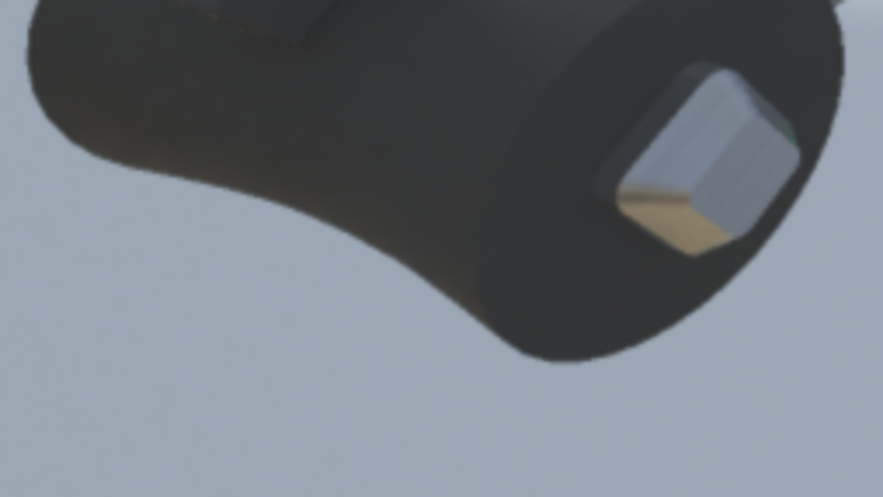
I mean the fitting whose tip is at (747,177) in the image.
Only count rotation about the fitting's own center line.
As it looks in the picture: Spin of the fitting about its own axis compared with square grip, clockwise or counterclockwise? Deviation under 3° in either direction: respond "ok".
clockwise
